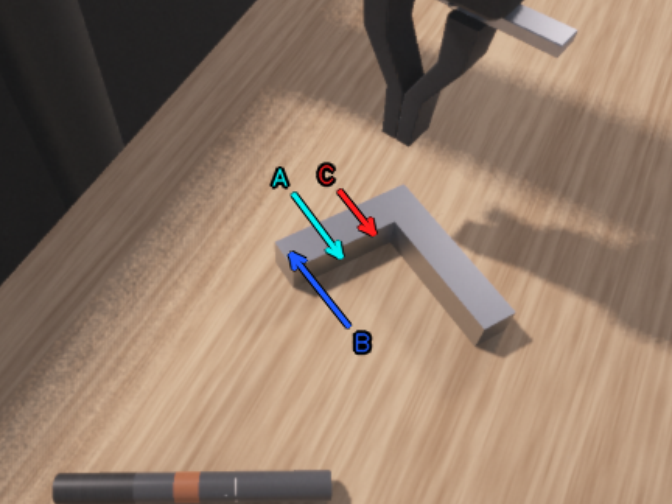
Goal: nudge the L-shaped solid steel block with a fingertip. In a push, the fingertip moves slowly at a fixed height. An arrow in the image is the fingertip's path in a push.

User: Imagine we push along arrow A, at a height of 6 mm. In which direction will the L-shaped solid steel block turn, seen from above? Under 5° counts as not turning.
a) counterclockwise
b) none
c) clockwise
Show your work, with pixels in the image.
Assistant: The push goes from [294, 194] to [340, 256].
In the image, it goes mostly down.
The center of mass is at [396, 254]. Projected to the push's height, it's at [395, 258].
The push's line passes left of the center of mass.
Pushing down, left of the center of mass, turns it counterclockwise.
Answer: a
